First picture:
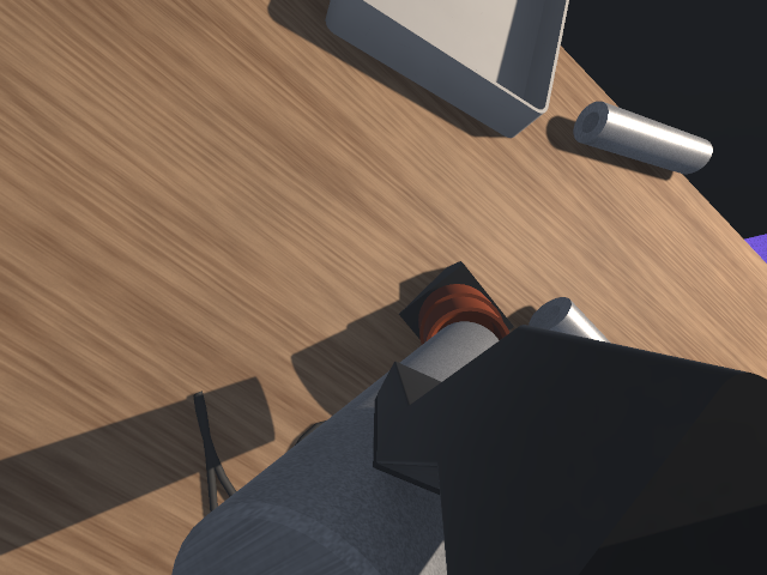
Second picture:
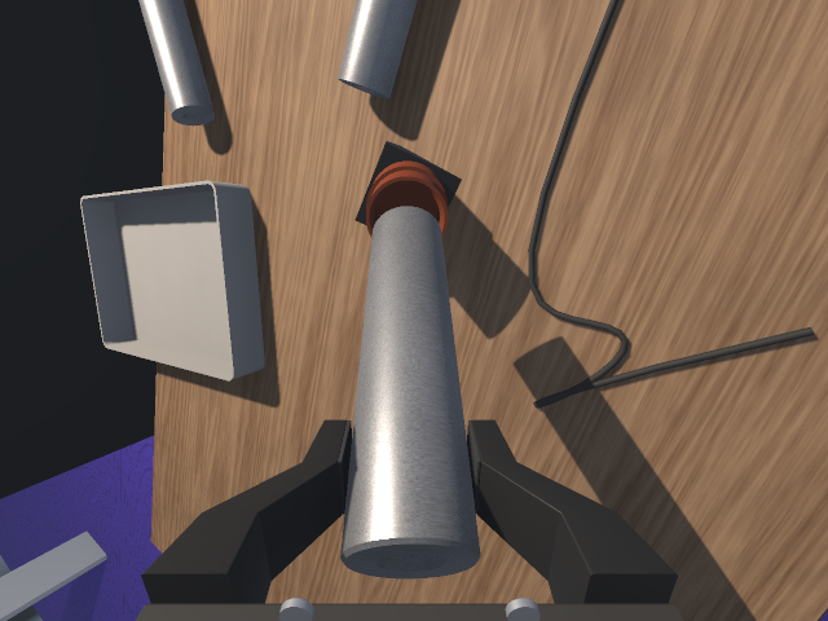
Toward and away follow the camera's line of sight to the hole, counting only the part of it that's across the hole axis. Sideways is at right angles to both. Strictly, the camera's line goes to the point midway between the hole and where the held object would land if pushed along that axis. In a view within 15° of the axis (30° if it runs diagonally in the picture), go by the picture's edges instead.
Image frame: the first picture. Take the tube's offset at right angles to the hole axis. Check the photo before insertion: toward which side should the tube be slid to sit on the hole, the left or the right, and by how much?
The right, 2.7 mm

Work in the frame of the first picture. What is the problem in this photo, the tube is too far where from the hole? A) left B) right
A

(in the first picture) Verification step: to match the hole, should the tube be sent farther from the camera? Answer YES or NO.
YES

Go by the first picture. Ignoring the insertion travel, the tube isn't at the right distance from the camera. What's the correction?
Move it farther from the camera.

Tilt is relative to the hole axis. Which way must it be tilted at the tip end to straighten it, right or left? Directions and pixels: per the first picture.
left

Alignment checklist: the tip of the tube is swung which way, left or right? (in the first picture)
right

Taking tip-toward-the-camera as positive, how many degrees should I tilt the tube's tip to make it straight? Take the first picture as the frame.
14 degrees

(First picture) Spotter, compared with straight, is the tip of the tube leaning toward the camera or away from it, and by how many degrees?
Away from the camera, 14°

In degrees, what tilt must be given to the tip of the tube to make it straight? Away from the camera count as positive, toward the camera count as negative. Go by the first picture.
-14°
